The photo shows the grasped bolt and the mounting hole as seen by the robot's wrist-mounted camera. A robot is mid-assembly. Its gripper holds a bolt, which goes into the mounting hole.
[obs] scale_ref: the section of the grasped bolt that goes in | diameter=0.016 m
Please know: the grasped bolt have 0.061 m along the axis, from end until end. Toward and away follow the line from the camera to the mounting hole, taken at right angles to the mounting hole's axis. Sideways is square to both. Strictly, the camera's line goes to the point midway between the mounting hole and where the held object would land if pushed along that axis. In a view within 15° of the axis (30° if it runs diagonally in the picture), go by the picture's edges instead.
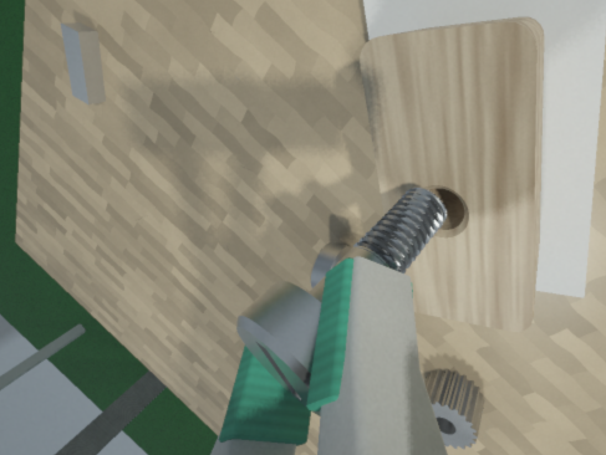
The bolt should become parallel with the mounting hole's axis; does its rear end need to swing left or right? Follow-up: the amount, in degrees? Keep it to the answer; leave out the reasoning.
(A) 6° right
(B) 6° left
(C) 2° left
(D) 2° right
A

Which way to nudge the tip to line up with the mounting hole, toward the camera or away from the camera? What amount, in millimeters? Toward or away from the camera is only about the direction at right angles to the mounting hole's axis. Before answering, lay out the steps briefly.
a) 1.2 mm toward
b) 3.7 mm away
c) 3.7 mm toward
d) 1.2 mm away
Tip at [426, 205], mounting hole at [439, 212]
Gap along the axis ≈ 6.3 mm
Pushed straight in, it lands at [432, 196]
Its miss has a component of 9.1 px toward the camera
Scale that way ≈ 2.43 px/mm
Offset = 9.1 / 2.43 = 3.7 mm
Answer: b

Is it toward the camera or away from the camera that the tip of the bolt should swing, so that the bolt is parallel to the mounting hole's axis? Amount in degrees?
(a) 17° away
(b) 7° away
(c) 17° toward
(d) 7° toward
a
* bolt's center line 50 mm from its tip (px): [316, 331]
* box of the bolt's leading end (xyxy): [408, 187, 446, 223]
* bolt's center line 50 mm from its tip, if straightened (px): [350, 319]
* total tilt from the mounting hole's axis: 18°
